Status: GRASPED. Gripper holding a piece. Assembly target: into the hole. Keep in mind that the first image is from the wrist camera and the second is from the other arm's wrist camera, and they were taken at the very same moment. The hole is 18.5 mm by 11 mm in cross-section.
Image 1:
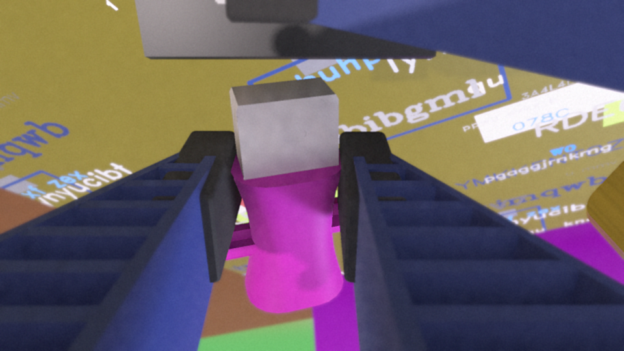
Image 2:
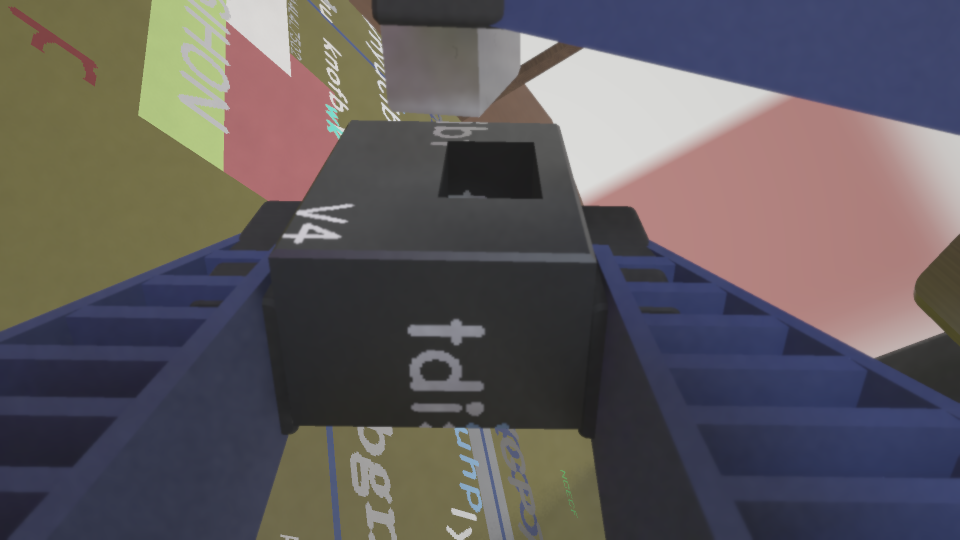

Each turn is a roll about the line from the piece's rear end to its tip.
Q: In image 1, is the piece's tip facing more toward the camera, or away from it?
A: toward
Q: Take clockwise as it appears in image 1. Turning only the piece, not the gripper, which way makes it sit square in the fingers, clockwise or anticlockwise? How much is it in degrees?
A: 15° clockwise
